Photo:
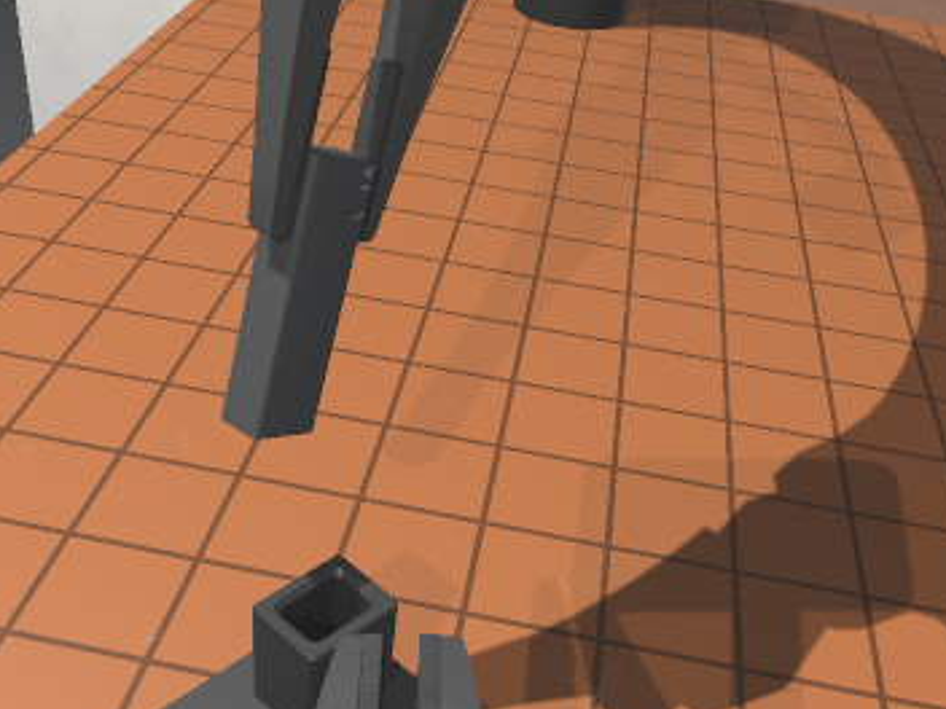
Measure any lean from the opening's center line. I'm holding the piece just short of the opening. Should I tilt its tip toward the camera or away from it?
Away from the camera.

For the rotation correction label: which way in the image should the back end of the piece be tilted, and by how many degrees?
Left, 11°

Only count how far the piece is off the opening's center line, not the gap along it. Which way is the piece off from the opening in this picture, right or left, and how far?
Left, 12.6 mm

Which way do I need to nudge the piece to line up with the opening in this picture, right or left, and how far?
Right, 12.6 mm

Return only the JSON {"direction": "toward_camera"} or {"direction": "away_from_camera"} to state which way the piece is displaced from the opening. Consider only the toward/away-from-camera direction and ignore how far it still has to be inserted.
{"direction": "away_from_camera"}

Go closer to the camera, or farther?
Closer.

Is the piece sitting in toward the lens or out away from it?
out
